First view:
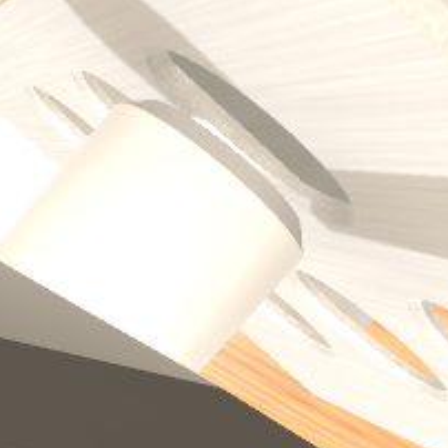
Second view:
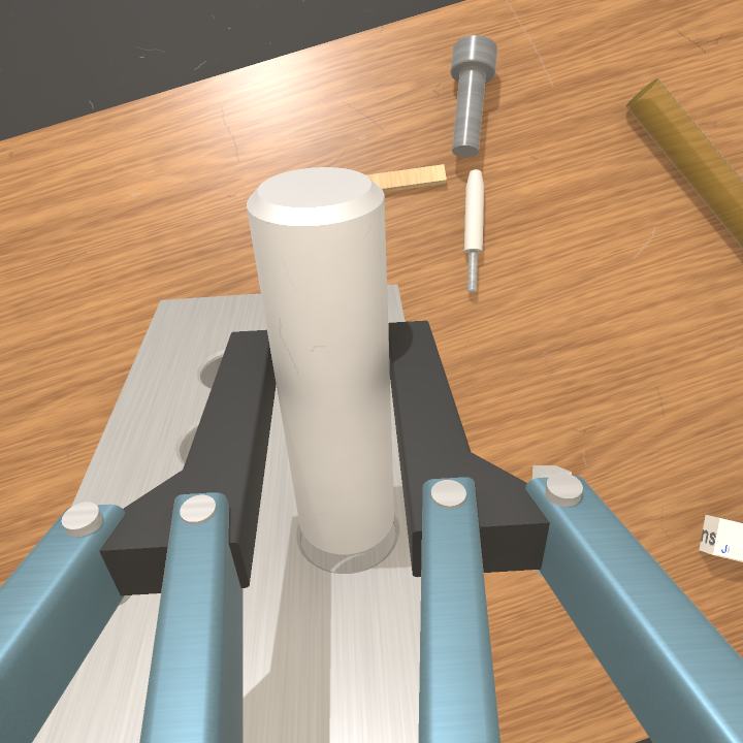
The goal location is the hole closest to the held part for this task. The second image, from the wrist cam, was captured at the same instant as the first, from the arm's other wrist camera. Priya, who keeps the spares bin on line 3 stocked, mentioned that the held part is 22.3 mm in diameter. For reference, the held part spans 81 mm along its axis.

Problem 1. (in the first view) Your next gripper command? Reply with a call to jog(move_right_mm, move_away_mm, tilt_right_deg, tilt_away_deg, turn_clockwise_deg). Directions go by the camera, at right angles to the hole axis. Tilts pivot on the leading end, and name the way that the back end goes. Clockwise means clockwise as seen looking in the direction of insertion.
jog(0.1, 0.0, 0, 0, 0)
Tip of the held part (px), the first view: (222,165)
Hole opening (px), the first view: (247,137)
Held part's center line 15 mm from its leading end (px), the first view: (111,290)
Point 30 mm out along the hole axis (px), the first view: (29,385)
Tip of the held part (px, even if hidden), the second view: (347,520)
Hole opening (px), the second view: (347,530)
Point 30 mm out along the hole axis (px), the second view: (338,437)
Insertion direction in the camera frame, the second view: [0.04, 0.81, 0.59]
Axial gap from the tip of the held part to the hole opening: 3.3 mm
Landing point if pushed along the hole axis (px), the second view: (348,529)
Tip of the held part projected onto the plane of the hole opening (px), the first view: (247,137)
